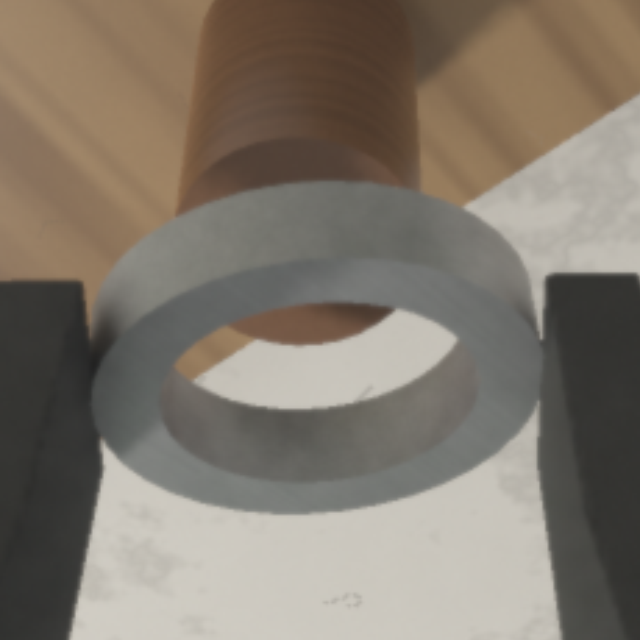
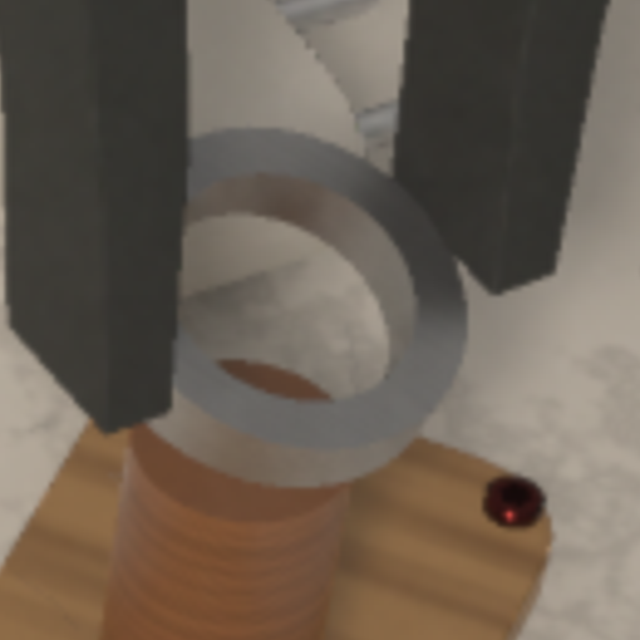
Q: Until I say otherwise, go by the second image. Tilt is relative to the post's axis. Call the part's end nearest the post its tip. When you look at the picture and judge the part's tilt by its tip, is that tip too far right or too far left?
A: The tip is too far left.
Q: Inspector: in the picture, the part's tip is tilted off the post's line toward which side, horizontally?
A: Left
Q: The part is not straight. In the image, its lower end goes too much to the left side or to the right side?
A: left
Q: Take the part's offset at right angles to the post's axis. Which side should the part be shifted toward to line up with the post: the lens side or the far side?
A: the lens side
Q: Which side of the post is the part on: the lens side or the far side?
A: the far side
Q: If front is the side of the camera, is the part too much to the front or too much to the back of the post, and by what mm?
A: Too much to the back, 2 mm.
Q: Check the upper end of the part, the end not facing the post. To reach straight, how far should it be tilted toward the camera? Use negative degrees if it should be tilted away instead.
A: -11°
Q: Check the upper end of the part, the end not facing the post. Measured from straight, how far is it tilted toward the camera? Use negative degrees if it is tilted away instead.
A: 11°
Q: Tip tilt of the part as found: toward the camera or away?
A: As found, the tip is tilted 11° away from the camera.
